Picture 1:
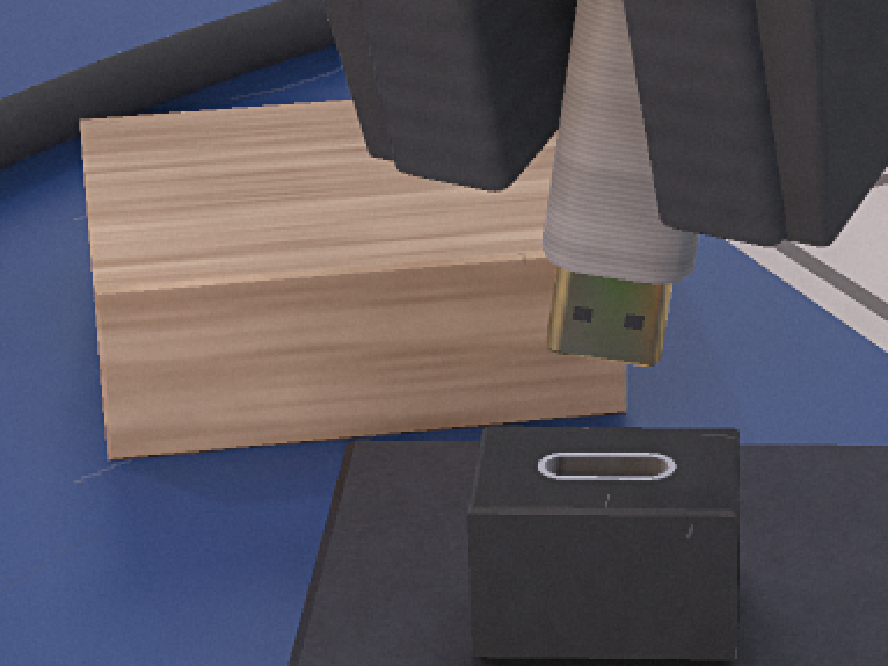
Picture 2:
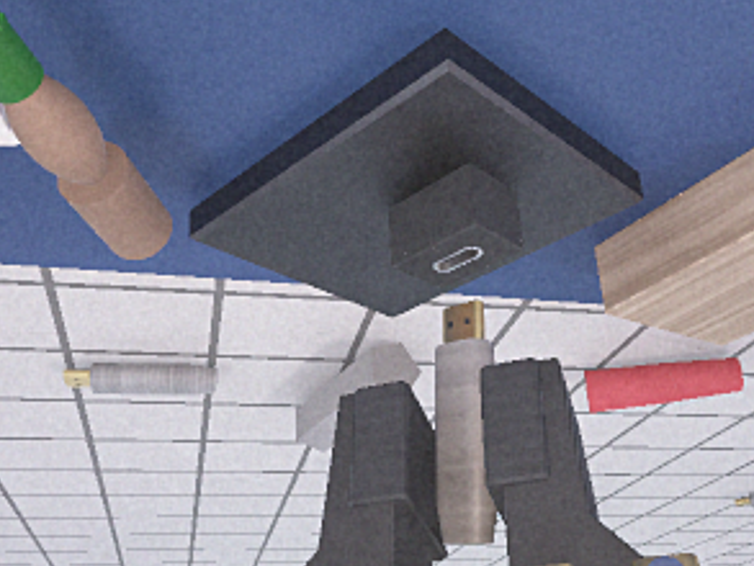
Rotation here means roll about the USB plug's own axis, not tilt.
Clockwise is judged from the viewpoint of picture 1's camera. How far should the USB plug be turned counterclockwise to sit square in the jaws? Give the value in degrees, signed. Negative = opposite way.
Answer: -27
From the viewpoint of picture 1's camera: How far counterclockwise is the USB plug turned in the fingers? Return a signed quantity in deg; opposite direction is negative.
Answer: 27
